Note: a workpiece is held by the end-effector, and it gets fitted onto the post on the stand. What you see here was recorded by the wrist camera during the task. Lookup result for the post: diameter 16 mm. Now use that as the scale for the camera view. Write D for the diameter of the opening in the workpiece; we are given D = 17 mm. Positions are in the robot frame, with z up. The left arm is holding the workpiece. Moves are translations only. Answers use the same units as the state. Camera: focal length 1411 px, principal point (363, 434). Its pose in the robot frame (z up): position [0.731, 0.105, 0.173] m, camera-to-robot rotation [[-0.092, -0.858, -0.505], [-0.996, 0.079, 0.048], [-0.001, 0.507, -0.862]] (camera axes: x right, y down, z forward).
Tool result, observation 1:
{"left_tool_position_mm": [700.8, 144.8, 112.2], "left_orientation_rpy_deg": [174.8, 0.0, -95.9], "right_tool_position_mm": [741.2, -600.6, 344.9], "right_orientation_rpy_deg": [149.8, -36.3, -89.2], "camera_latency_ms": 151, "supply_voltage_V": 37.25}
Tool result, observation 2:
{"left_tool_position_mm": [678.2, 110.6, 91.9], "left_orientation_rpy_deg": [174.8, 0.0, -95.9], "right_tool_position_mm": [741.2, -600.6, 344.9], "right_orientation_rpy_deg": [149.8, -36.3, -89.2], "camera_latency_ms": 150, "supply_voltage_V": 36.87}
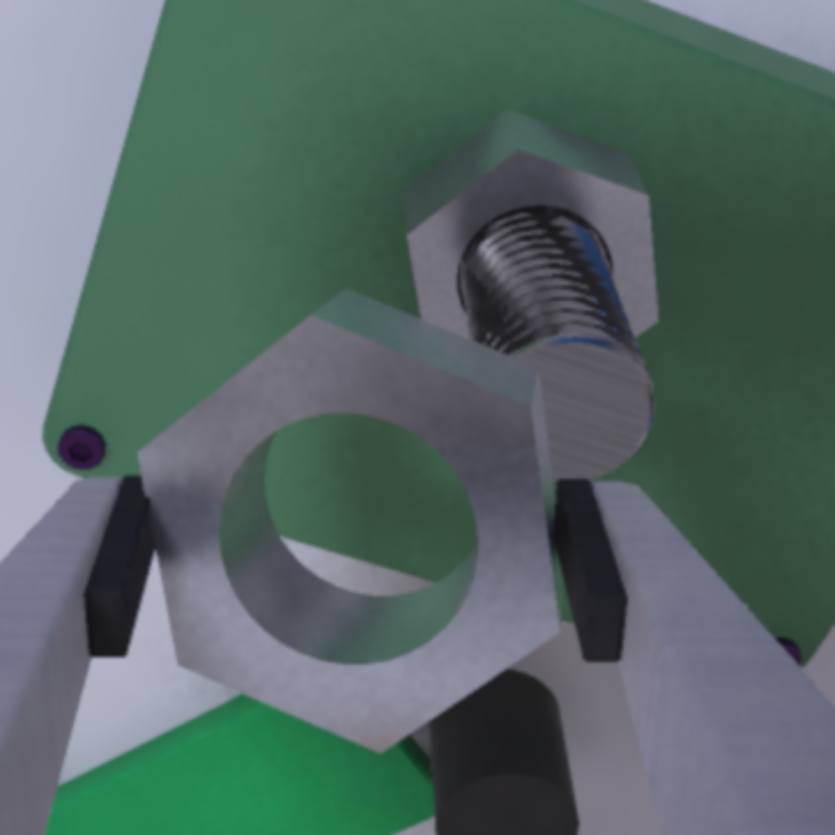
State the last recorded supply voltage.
36.87 V
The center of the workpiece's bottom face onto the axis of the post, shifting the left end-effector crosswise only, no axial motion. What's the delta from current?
[-8.5, -16.7, 0.0]
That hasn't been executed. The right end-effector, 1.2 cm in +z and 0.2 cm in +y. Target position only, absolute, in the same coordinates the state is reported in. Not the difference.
[741.2, -598.6, 356.9]
